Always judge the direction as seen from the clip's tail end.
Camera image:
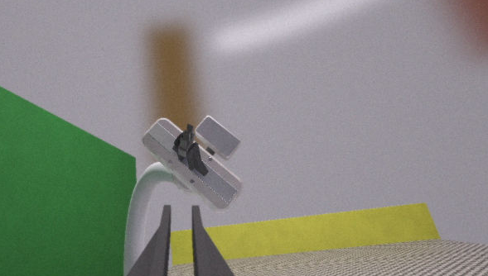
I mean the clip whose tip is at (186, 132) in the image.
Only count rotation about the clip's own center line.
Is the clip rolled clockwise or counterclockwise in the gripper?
Clockwise

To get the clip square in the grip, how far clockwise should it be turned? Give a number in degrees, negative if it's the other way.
-16
